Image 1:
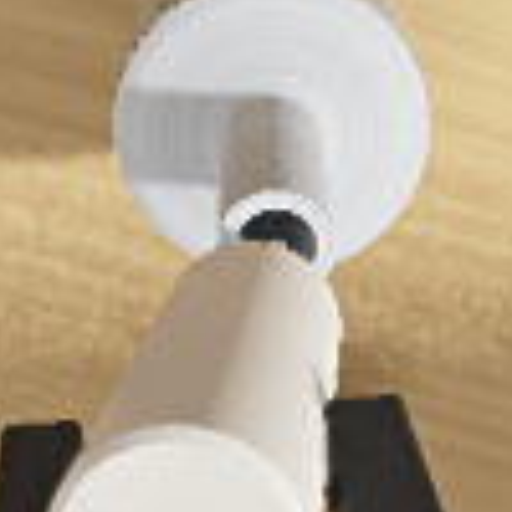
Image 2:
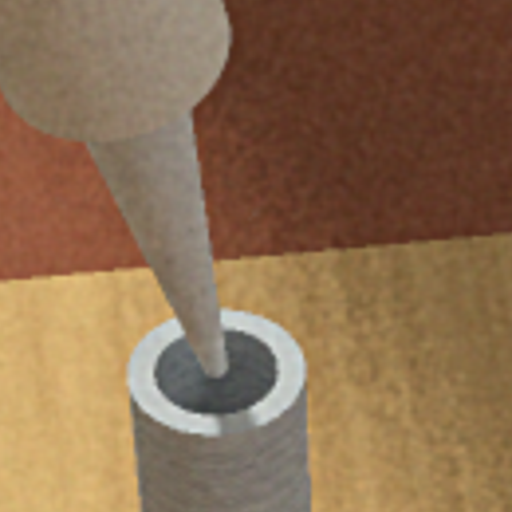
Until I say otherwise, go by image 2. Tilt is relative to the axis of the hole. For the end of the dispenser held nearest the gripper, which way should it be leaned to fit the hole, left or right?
right

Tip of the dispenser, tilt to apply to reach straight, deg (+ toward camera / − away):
8°

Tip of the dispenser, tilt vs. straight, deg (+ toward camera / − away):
-8°

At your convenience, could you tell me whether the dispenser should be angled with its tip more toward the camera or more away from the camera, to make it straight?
Toward
